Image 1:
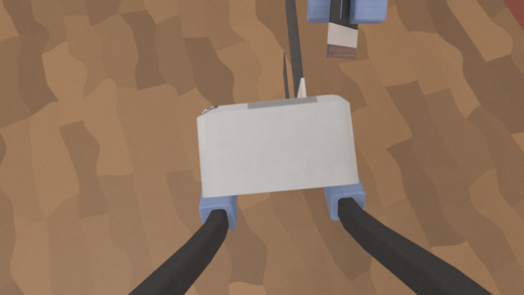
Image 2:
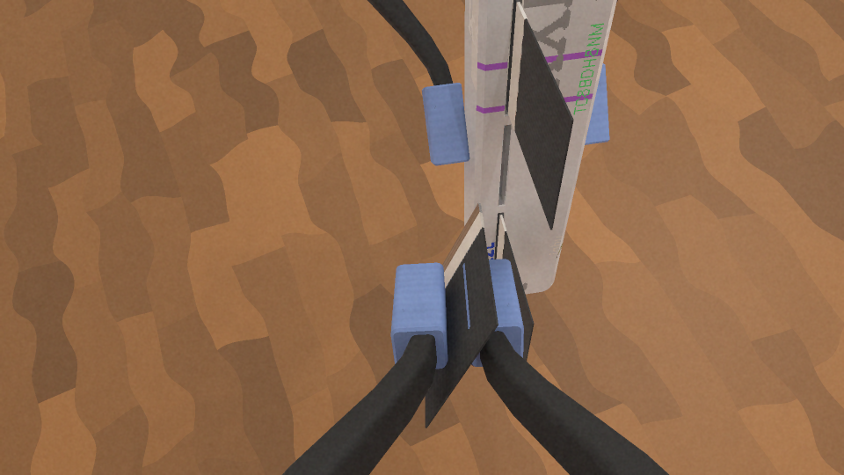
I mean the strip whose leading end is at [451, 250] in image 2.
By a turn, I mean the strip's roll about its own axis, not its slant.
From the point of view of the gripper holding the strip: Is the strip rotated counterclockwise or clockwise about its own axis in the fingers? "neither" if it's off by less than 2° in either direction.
clockwise
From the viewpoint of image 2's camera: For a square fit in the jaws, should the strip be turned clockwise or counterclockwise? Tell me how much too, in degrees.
counterclockwise, 29°
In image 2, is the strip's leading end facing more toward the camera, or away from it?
away
